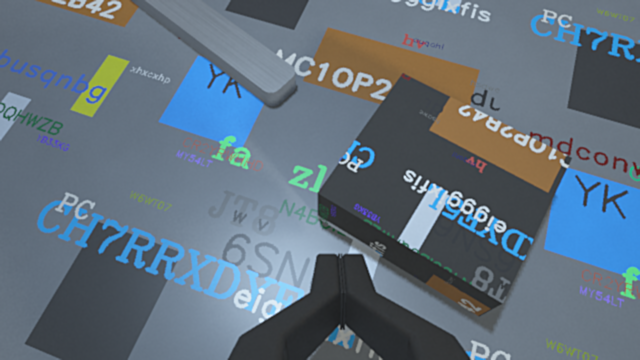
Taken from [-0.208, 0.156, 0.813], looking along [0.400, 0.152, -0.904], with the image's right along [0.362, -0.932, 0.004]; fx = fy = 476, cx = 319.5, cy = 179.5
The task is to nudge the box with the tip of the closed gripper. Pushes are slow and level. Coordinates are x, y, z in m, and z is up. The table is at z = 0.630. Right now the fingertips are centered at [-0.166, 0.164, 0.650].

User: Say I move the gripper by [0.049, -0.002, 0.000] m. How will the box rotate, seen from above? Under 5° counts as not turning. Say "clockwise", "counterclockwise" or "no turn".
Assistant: clockwise
